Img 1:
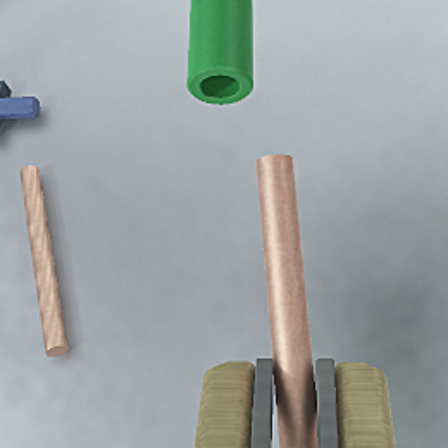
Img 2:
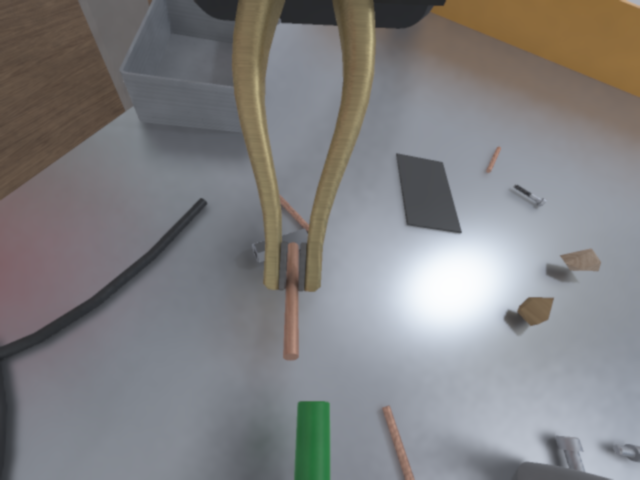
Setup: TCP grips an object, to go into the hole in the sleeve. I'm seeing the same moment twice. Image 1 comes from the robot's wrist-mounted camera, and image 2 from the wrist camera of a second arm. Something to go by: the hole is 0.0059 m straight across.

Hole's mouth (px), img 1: (220, 87)
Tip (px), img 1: (274, 159)
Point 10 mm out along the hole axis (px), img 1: (219, 146)
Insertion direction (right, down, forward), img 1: [-0.03, -0.79, 0.61]
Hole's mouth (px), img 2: (313, 401)
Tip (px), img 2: (290, 357)
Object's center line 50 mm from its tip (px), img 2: (292, 250)
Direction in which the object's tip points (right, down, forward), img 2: [0.06, 0.66, -0.75]
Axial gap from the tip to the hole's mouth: 12.4 mm
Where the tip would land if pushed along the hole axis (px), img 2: (288, 401)
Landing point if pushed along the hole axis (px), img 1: (272, 85)
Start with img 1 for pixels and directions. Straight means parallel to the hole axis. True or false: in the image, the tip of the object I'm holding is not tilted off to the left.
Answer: False
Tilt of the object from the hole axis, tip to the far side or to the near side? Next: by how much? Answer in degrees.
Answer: Near side, 16 deg
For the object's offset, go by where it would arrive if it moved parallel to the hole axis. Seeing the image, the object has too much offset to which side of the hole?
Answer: The right
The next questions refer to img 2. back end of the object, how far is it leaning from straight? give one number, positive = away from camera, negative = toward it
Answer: +16°
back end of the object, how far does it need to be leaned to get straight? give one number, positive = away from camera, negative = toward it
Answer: -16°
